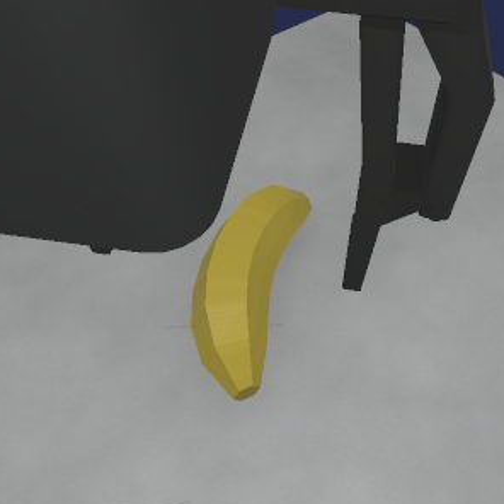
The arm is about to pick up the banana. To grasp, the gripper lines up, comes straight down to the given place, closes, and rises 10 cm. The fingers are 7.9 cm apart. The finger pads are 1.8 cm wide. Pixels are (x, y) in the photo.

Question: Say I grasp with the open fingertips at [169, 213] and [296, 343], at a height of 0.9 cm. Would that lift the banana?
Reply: Yes.
